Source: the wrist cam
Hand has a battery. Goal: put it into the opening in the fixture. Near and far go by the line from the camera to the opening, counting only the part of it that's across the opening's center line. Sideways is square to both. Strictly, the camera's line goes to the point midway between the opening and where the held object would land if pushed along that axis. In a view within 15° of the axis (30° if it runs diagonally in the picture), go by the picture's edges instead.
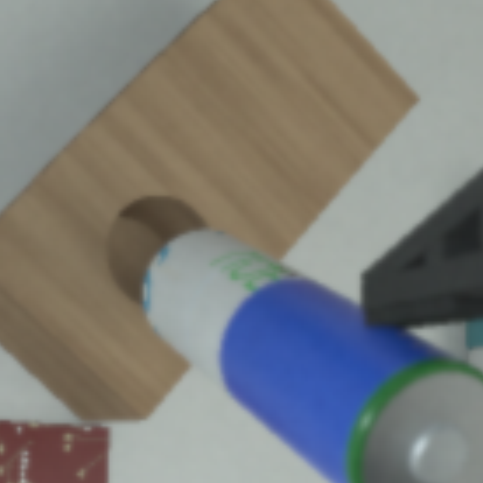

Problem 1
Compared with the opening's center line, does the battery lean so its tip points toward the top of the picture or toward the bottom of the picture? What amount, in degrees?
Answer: 19° up
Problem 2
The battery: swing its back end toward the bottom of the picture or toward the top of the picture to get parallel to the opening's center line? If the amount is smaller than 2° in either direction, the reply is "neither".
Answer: Up
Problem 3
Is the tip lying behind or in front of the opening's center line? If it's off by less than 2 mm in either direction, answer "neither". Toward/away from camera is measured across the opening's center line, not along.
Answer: In front
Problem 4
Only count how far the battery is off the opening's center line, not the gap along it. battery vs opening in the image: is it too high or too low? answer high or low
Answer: low
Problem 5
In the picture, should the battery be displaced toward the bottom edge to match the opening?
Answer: No
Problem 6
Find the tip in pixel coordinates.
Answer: [201, 289]
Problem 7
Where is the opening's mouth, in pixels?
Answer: [161, 252]
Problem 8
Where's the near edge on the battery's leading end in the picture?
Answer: [144, 308]
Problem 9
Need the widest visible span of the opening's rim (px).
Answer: 116
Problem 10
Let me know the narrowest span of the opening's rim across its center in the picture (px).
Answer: 108
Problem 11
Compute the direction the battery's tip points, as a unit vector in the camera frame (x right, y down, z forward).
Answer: [-0.41, -0.35, 0.84]
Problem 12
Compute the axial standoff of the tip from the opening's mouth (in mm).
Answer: 17.7
